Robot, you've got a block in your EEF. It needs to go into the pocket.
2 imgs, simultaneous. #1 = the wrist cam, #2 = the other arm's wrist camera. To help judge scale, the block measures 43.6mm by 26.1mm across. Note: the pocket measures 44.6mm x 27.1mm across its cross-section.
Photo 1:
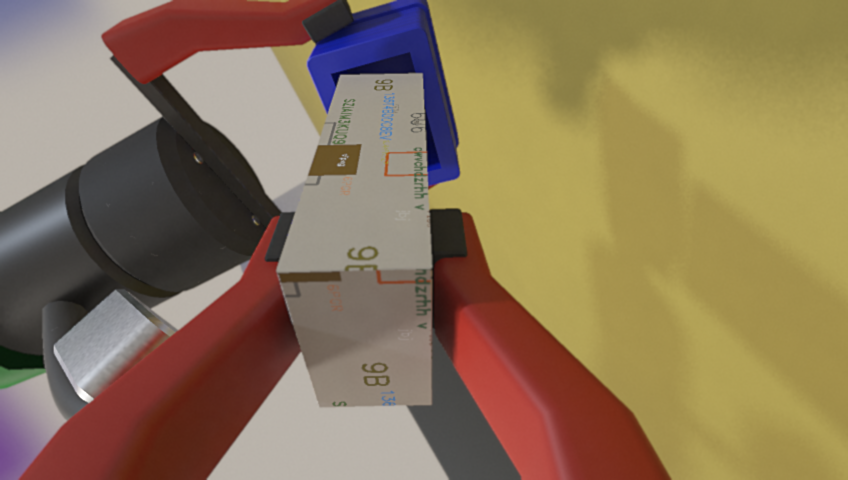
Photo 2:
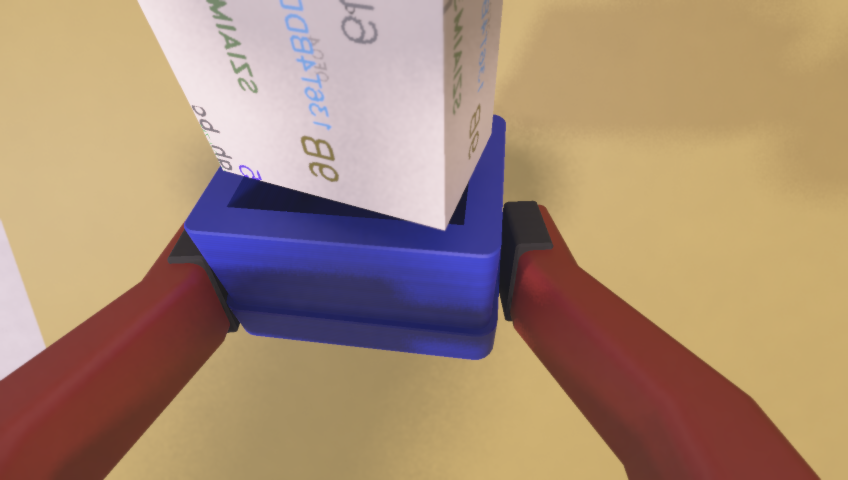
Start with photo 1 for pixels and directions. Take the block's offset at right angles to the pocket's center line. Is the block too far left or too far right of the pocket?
left
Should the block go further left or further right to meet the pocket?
right
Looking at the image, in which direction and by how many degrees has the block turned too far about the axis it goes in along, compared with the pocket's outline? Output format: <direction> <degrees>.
clockwise 14
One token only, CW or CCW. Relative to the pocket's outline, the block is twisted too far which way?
CW
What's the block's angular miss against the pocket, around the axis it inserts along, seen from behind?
14 degrees clockwise
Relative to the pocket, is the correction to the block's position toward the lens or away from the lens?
Toward the lens
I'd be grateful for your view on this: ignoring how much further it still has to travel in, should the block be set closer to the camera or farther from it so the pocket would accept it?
closer
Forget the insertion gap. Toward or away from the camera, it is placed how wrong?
Too far away from the camera
